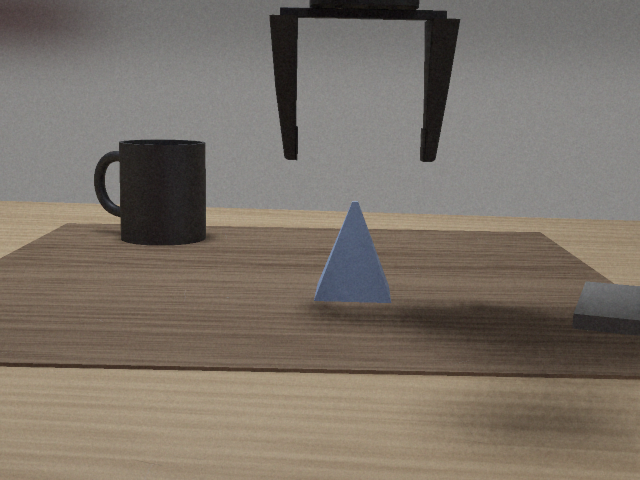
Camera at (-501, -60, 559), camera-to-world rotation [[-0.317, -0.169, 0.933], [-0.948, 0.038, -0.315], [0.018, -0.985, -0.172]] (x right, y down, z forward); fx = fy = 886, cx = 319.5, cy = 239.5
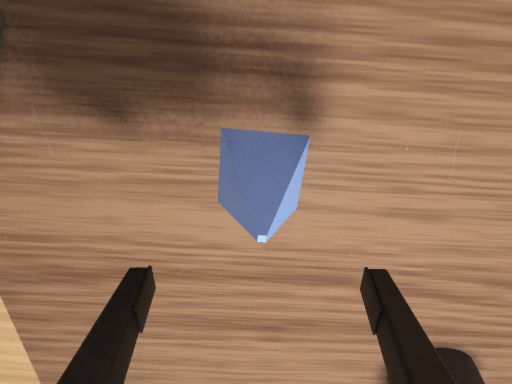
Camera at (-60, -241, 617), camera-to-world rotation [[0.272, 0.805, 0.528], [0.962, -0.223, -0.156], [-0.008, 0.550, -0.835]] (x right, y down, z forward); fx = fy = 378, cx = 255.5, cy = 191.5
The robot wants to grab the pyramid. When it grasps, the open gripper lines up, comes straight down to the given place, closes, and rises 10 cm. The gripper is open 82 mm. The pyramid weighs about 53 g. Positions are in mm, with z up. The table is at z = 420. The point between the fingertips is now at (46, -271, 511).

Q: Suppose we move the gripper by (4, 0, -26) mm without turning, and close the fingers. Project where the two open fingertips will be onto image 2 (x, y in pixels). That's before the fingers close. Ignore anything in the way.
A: (171, 241) and (351, 242)

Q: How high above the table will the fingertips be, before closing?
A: 65 mm

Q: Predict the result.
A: The fingers miss it, and close on air.

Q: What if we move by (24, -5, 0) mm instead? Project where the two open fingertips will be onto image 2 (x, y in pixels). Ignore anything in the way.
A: (166, 317) and (356, 318)

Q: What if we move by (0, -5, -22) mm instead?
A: (154, 242) and (338, 243)

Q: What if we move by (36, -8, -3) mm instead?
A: (171, 330) and (351, 331)

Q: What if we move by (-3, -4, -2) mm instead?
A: (142, 270) and (349, 272)

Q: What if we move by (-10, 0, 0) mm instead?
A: (143, 258) and (358, 260)

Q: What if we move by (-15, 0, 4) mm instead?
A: (134, 256) and (359, 257)

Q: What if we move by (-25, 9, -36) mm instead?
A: (168, 172) and (357, 173)

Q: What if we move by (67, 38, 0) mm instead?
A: (286, 358) and (460, 360)
